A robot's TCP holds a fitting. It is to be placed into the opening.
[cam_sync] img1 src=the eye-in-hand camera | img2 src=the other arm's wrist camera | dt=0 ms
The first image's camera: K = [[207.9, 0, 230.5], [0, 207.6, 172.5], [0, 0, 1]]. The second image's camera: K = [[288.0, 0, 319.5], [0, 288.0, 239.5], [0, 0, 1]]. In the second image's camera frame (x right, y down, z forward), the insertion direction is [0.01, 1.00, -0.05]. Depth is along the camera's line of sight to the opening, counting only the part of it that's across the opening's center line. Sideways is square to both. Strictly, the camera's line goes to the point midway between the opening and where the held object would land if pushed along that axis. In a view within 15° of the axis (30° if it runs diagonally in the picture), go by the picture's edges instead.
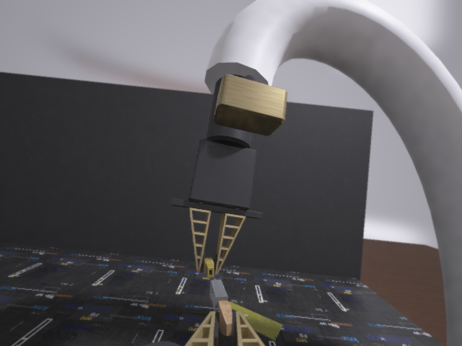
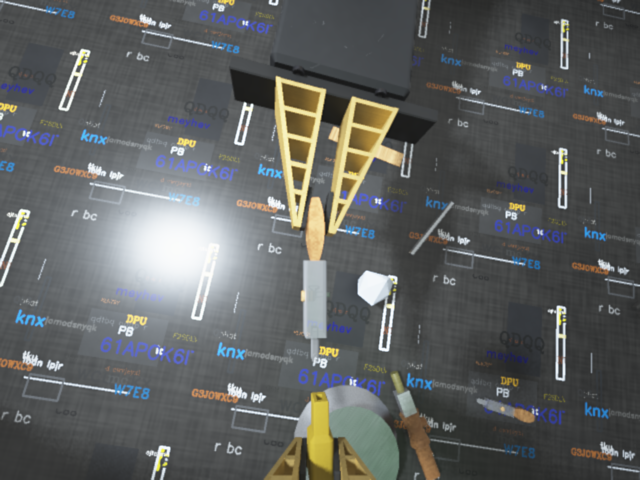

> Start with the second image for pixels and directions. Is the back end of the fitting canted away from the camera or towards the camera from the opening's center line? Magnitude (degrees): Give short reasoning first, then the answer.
If it were straight, the fitting would be seen about 70° from end-on
It's seen about 70° from end-on
Its back end leans 70 - 70 = 0°
So: 0 deg
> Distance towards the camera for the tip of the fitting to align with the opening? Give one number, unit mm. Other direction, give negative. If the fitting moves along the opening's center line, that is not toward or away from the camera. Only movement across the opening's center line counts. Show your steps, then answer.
The second image: tip at (314, 362), opening at (319, 396)
The first image: tip at (213, 281), opening at (210, 272)
Let g be the gap along the axis, d the offset away from the second image's camera, and s the offset to the right in the second image
s ≈ -1.7 mm
In the second image it looks 11.4 mm out along the axis: 0.9 g + 0.44 d = 11.4
In the first image it looks 6.6 mm out along the axis: 0.31 g + 0.83 d - 0.46 s = 6.6
Solving: g = 11.3 mm, d = 2.8 mm
So: +2.8
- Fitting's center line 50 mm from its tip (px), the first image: (225, 316)
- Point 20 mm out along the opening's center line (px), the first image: (213, 281)
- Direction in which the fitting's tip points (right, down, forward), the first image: [-0.20, 0.14, 0.97]
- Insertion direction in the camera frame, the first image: [-0.20, 0.15, 0.97]
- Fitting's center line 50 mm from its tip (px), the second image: (314, 229)
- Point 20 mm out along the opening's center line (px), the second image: (319, 340)
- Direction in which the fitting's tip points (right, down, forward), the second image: [0.00, 1.00, -0.06]
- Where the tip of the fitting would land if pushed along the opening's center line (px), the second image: (315, 393)
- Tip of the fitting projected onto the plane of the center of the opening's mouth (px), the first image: (212, 276)
